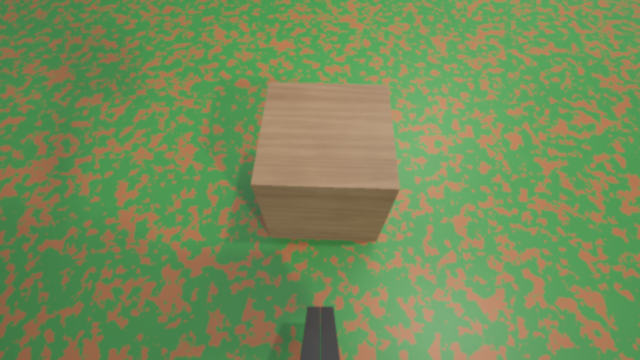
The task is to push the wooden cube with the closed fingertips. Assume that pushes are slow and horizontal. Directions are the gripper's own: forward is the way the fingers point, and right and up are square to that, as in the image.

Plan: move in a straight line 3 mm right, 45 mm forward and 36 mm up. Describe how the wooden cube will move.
It slides along with almost no turn.

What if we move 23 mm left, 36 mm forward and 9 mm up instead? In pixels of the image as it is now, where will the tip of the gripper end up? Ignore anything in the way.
(276, 254)
